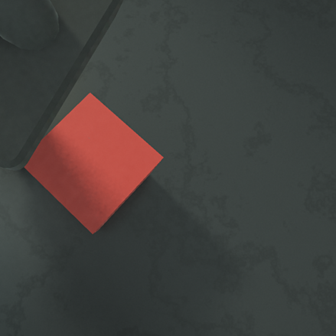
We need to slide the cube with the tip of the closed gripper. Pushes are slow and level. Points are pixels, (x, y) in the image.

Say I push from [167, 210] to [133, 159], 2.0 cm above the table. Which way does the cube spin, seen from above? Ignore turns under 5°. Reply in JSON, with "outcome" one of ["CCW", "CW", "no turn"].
{"outcome": "CCW"}
